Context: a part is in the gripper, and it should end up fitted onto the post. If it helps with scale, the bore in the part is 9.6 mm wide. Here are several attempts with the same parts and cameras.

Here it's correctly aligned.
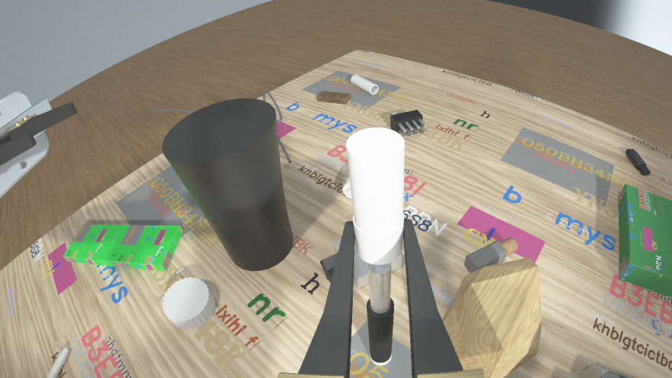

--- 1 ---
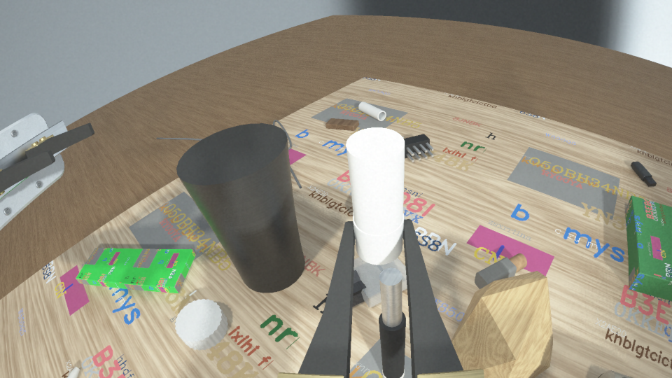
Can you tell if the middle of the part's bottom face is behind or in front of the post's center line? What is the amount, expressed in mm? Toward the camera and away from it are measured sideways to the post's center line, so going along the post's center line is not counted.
behind, 0.3 mm
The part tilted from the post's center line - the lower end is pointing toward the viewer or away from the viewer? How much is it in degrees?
away, 4.9°
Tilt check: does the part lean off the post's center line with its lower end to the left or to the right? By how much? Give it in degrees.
left, 2.0°

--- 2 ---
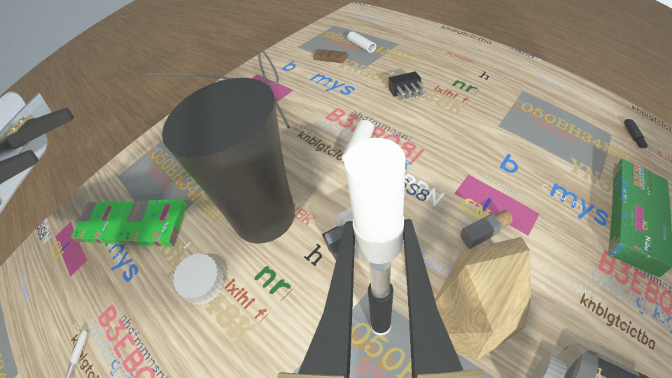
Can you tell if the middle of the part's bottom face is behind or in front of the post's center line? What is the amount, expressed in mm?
in front, 2.6 mm
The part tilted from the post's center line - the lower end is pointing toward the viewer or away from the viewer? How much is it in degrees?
0.0°
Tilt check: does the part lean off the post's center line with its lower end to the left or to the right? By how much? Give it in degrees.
right, 0.6°

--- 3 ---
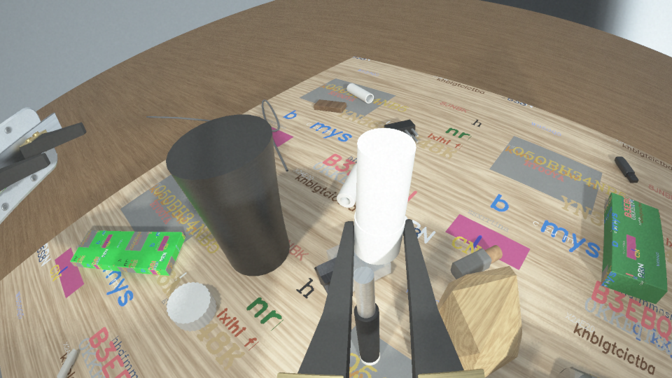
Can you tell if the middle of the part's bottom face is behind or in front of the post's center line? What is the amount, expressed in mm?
in front, 6.2 mm
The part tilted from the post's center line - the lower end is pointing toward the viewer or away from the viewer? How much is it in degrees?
away, 1.0°
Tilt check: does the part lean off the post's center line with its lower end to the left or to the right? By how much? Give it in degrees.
left, 5.0°

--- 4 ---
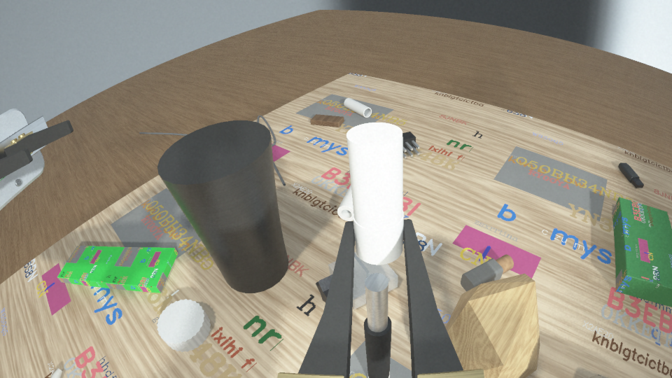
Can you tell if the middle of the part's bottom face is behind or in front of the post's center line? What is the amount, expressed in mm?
behind, 3.3 mm
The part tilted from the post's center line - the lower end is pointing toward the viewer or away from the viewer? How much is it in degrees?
toward, 4.3°
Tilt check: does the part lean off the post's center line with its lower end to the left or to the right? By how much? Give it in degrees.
0.0°

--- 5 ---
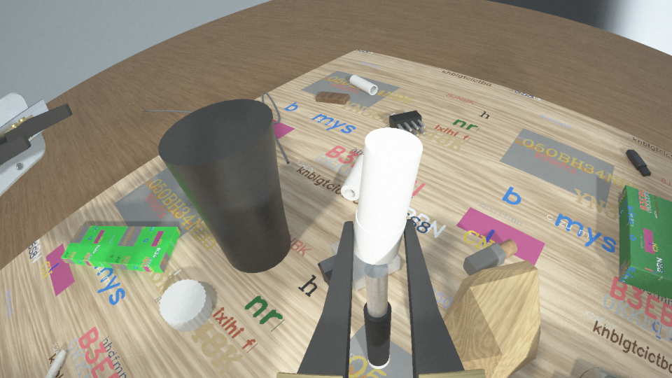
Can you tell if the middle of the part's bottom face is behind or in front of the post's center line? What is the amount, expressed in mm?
behind, 2.5 mm
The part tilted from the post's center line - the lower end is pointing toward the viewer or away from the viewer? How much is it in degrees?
away, 0.2°
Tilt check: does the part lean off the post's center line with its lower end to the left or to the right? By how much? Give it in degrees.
left, 8.4°

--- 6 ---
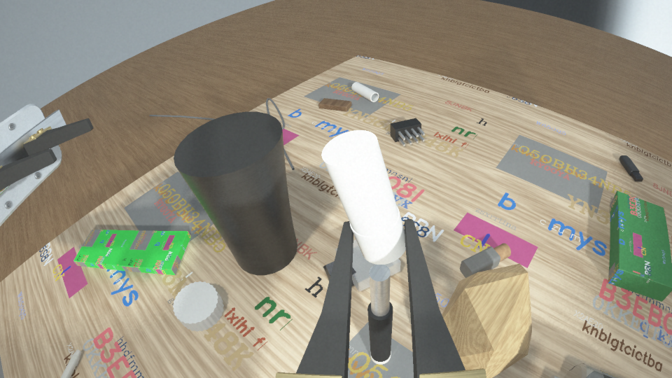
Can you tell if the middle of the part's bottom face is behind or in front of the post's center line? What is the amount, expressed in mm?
in front, 5.9 mm
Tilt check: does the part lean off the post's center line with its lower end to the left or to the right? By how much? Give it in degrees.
right, 11.8°

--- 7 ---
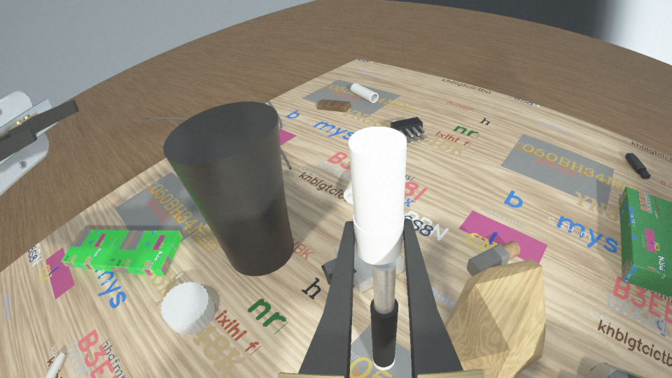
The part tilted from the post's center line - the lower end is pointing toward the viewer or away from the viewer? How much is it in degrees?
away, 0.9°
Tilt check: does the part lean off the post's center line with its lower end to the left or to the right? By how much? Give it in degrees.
left, 1.1°
